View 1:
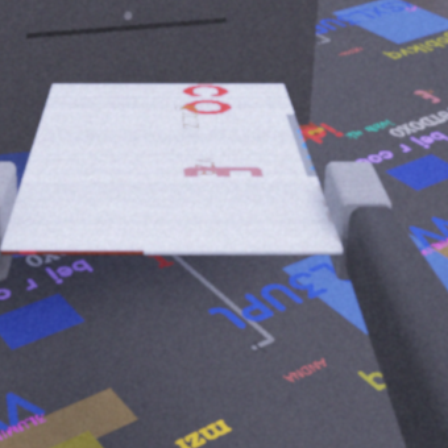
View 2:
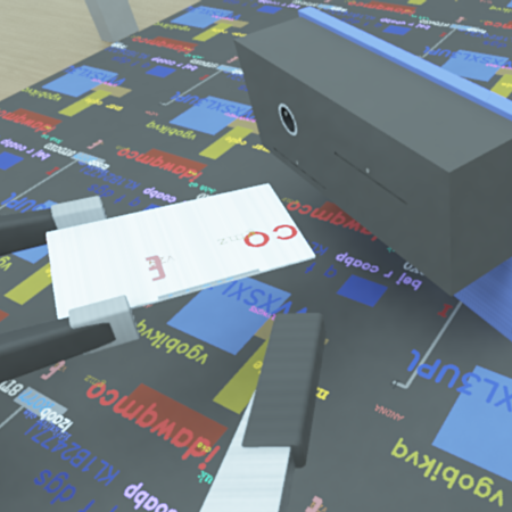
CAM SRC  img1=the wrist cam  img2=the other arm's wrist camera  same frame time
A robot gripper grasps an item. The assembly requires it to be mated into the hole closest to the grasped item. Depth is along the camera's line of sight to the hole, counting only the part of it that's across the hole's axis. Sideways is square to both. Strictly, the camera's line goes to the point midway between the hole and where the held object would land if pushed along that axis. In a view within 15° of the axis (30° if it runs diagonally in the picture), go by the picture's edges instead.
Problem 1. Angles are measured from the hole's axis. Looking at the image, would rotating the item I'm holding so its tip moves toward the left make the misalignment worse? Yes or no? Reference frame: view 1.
No

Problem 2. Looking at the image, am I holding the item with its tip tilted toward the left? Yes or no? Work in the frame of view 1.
No

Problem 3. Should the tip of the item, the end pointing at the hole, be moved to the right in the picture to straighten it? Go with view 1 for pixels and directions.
No

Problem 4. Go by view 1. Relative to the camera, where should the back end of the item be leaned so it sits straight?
Away from the camera

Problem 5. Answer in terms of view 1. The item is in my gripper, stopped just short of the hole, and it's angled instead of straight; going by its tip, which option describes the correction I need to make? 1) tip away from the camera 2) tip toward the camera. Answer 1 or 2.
2

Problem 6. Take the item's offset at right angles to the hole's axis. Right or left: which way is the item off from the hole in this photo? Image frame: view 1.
It's off to the right.
